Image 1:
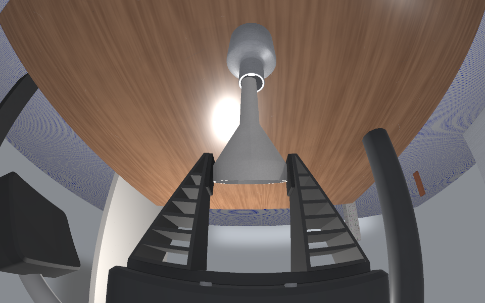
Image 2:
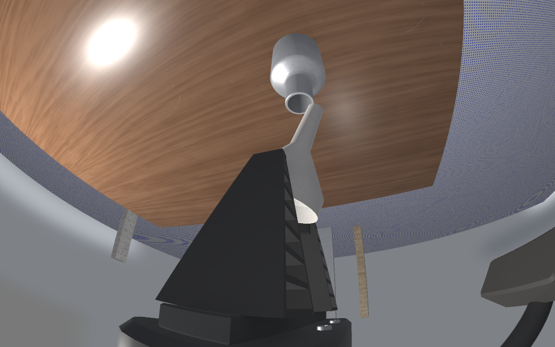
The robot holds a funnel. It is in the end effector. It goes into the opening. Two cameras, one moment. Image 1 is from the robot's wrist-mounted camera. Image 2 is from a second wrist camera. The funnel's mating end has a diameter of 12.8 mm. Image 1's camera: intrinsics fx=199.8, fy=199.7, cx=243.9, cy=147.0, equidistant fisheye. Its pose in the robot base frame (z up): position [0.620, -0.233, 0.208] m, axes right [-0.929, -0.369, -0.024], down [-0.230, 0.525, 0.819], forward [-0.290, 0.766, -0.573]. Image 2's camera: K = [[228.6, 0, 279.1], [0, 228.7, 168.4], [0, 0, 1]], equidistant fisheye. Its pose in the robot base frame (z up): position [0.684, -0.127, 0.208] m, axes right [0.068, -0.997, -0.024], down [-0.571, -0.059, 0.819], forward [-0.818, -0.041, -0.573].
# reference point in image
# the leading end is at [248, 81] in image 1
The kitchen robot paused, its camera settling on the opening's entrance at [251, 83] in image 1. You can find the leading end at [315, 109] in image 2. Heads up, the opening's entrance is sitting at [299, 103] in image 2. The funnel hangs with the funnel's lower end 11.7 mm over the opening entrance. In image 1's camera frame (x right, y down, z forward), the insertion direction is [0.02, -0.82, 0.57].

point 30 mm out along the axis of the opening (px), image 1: [251, 109]
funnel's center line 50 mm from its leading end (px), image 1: [249, 150]
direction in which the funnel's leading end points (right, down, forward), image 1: [0.00, -0.97, 0.23]
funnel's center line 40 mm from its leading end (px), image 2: [295, 158]
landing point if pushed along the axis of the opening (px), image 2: [314, 98]
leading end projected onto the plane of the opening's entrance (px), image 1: [249, 72]
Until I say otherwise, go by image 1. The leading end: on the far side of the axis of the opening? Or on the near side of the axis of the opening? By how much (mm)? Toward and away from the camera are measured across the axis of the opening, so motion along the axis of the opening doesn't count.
near side, 11 mm
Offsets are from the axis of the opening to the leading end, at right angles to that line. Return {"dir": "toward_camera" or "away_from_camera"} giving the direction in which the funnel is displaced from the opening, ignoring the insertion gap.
{"dir": "toward_camera"}
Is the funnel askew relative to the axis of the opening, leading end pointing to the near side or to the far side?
near side
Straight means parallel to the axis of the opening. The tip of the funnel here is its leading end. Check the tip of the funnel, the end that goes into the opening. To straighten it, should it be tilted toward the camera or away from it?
Away from it
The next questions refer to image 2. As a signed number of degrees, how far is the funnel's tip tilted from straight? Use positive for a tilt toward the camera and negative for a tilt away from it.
+5°
